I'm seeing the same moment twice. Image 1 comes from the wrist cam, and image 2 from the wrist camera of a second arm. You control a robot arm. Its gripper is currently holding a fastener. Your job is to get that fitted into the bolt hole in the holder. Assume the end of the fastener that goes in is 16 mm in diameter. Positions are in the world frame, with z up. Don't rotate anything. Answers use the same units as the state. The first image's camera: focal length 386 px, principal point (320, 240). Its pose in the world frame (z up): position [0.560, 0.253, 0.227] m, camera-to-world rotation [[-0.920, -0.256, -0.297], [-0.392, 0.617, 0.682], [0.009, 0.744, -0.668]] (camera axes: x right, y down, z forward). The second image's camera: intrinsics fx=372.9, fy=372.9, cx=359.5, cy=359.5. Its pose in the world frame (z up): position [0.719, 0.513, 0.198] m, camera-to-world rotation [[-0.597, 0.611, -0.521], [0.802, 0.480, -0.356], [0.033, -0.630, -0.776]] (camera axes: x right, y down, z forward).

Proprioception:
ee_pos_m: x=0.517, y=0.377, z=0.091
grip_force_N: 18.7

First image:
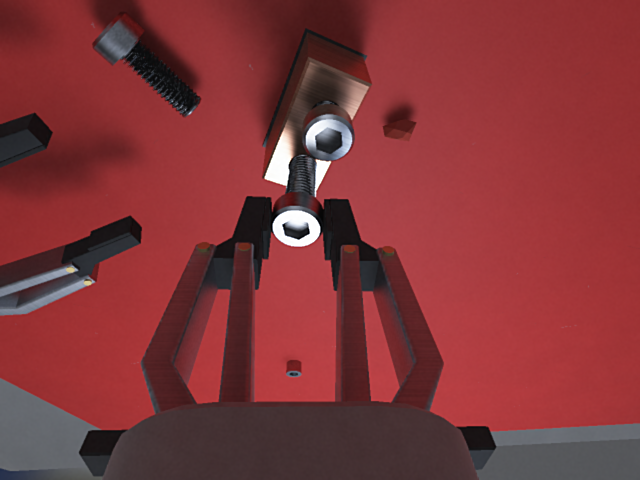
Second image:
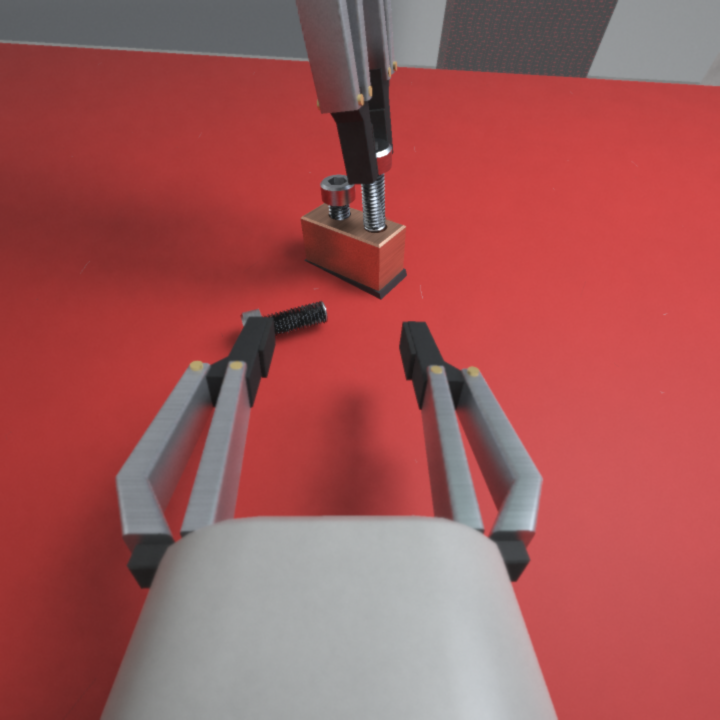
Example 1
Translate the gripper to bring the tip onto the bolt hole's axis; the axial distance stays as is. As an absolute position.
x=0.517, y=0.378, z=0.091
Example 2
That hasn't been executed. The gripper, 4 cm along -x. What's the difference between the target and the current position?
x=-0.040, y=0.000, z=0.000
